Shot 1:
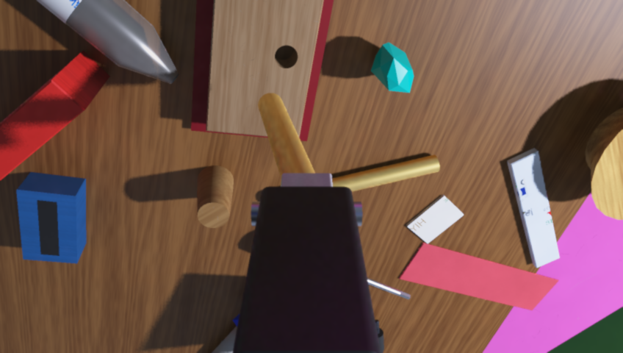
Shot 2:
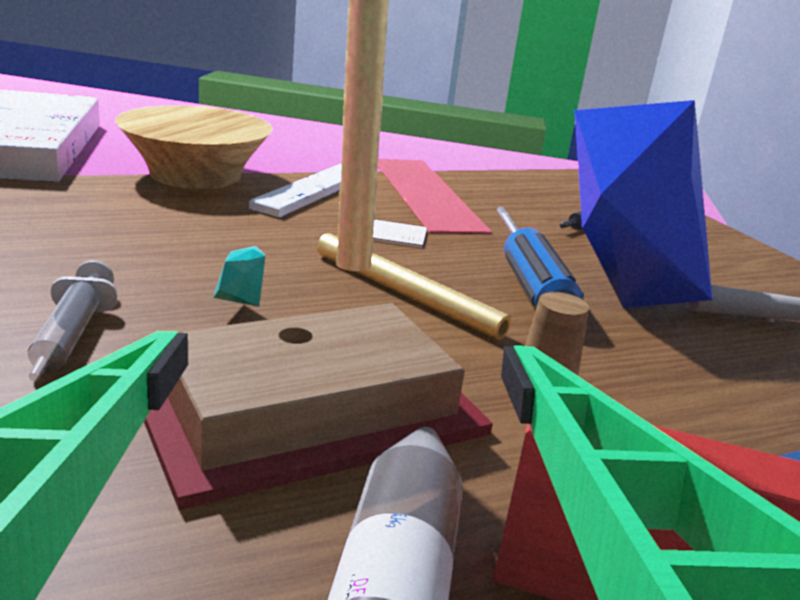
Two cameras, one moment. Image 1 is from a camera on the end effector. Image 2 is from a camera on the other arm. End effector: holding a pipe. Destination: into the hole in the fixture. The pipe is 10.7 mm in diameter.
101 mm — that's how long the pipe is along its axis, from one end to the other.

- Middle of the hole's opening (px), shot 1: (286, 57)
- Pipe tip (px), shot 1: (270, 104)
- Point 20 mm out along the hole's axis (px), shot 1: (291, 69)
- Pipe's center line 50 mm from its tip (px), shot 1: (291, 160)
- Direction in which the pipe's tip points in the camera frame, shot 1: [-0.21, -0.52, 0.83]
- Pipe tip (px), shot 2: (354, 264)
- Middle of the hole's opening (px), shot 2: (295, 335)
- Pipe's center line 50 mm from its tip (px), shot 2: (363, 96)
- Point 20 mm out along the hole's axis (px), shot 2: (299, 278)
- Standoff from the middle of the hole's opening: 0.026 m
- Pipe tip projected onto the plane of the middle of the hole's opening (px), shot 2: (346, 340)
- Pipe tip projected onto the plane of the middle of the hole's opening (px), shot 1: (266, 84)

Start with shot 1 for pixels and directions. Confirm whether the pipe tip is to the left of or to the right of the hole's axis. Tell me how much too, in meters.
Left, 0.013 m

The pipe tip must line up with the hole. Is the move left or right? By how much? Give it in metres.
Right, 0.013 m

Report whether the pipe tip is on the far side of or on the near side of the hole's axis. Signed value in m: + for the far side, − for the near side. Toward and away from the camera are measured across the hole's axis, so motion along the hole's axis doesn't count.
0.010

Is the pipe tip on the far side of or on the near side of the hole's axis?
Far side

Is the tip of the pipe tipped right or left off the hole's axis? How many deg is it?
Left, 4°

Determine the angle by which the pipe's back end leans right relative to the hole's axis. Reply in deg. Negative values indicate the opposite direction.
4

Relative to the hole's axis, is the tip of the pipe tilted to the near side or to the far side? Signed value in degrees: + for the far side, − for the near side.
-1
